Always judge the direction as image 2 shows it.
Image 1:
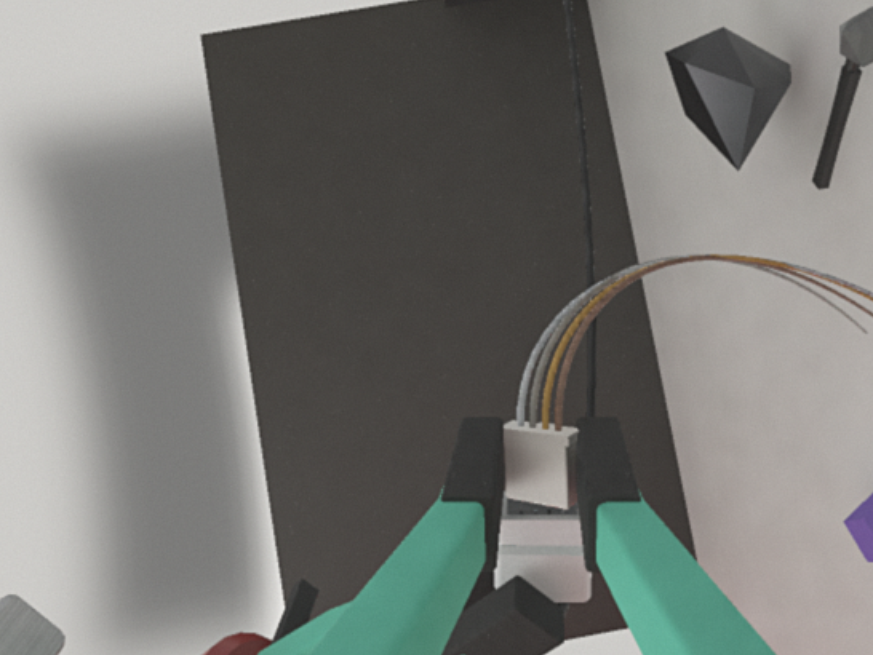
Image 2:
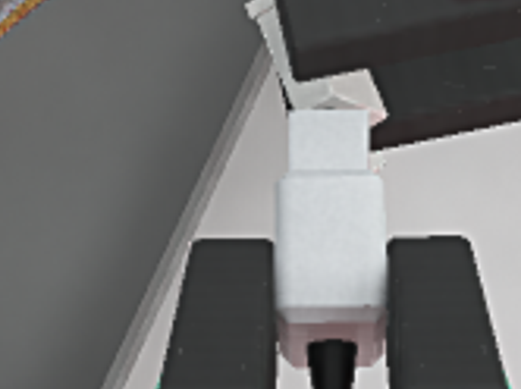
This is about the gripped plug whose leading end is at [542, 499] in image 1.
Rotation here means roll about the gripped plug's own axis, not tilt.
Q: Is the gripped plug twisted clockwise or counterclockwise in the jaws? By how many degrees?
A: counterclockwise, 30°
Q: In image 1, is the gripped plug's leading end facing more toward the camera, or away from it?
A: away
